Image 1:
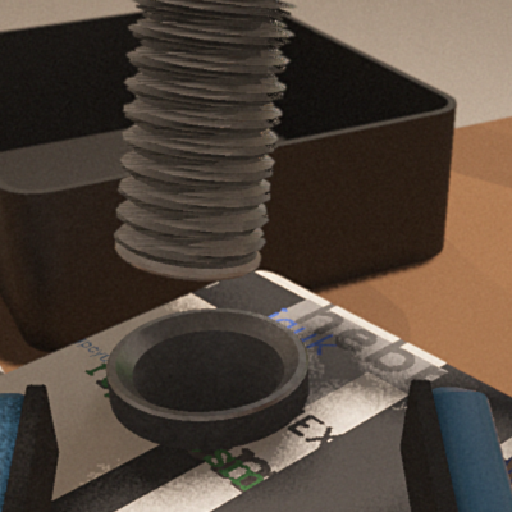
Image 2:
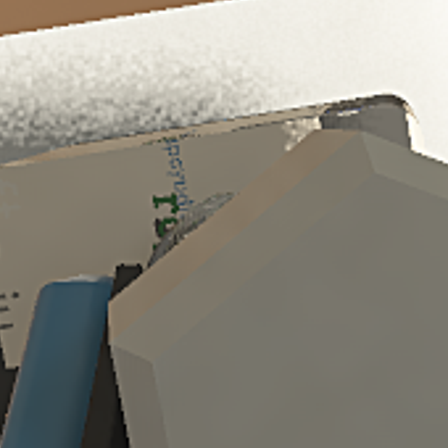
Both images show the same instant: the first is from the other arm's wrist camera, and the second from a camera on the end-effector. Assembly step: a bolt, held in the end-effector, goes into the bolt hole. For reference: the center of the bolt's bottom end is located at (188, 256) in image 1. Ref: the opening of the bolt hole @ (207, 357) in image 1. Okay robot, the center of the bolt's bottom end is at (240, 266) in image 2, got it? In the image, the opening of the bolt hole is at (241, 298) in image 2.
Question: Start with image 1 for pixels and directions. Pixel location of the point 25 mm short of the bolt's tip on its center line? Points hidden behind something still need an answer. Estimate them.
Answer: (208, 61)
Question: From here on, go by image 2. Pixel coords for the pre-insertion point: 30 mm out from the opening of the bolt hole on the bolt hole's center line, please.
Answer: (212, 346)
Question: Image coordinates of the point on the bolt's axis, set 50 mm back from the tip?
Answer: (298, 324)
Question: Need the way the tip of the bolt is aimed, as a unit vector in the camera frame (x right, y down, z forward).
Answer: [-0.24, -0.10, 0.97]
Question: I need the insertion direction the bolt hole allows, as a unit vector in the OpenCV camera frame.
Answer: [-0.03, -0.16, 0.99]
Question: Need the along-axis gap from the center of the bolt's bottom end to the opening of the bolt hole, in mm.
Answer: 12.1 mm
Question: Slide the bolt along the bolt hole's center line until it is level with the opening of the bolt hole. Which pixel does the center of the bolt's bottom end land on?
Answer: (250, 252)
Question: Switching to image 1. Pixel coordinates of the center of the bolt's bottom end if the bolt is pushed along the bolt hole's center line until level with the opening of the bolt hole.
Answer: (193, 334)
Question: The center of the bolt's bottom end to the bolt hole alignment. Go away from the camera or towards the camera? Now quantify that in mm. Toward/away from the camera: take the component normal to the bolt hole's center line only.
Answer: towards, 6.3 mm
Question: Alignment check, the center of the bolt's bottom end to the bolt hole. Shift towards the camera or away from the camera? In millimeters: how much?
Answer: towards, 6.3 mm
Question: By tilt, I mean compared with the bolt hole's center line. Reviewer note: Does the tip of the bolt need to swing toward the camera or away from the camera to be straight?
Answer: The tip needs to swing 8° away from the camera.
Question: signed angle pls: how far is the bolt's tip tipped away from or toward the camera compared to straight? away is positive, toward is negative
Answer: -8°
